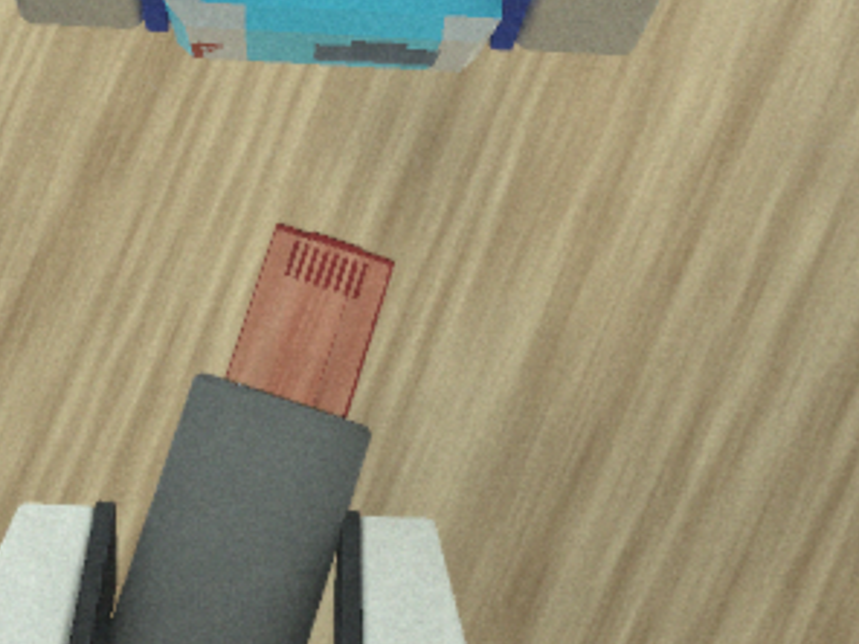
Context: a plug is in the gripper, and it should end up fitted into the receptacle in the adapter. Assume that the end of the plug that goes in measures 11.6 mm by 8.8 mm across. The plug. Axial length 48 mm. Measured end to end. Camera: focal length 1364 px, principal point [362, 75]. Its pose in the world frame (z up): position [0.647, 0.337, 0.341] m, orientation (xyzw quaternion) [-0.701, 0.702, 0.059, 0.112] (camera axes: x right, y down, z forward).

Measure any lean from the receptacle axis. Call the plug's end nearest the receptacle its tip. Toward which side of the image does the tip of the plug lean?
Right
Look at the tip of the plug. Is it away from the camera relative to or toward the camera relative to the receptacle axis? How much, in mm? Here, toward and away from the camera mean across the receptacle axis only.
1 mm away
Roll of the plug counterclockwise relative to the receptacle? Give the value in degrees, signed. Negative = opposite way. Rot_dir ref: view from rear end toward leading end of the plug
0
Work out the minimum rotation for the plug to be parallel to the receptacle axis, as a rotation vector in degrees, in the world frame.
[2, -5, 14]
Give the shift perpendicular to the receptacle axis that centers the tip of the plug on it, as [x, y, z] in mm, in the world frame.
[0.0, -3.2, 0.0]
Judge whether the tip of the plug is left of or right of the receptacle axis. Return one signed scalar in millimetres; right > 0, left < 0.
-3
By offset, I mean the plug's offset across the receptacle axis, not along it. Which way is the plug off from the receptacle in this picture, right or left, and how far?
Left, 3 mm
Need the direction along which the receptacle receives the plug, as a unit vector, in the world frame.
[0.99, 0.00, -0.14]
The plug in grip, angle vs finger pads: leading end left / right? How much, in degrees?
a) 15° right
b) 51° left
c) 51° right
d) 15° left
a
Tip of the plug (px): [335, 244]
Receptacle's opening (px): [375, 55]
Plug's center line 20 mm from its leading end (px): [267, 452]
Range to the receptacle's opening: 13.3 cm
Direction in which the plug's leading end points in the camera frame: [0.30, -0.93, 0.23]
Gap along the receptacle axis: 18 mm
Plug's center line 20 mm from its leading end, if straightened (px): [325, 462]
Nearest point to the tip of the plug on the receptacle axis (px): [368, 244]
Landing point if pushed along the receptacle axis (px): [343, 55]
